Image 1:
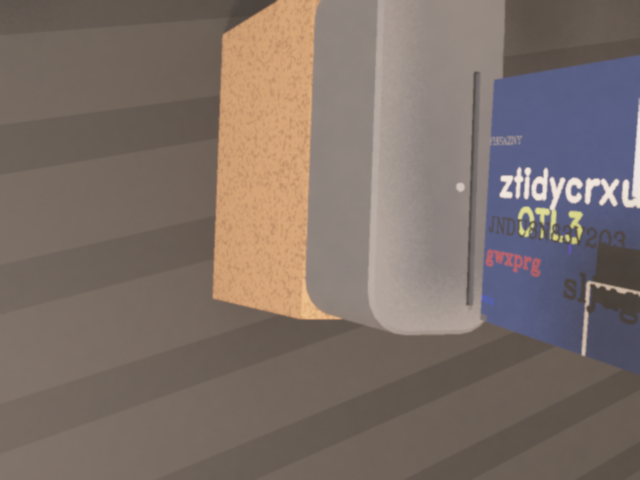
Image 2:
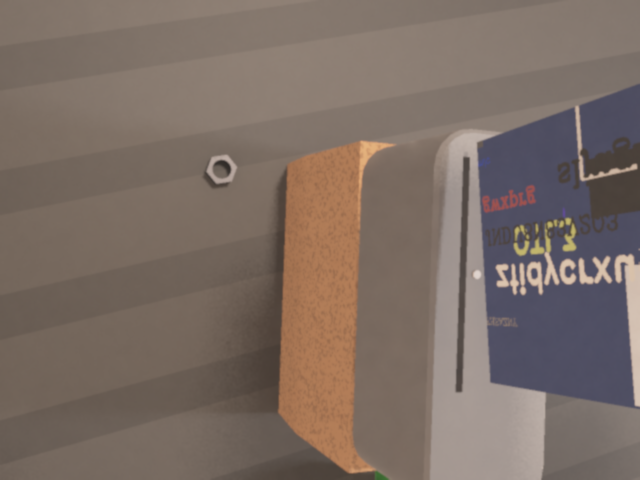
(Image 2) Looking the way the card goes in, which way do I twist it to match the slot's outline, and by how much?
Clockwise, 2°
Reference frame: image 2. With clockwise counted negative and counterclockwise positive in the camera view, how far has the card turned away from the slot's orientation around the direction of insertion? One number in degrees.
+2°
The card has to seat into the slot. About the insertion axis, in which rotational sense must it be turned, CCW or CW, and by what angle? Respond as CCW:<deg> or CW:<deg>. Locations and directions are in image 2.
CW:2
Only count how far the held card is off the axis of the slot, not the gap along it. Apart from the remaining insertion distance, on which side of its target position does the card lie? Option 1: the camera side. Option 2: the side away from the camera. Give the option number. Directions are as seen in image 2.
2
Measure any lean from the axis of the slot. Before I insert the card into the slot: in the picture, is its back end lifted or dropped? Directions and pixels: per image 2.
Lifted
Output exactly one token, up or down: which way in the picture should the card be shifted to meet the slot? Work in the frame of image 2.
down
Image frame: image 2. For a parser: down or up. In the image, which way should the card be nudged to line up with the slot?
down
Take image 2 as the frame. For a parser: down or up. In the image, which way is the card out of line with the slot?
up
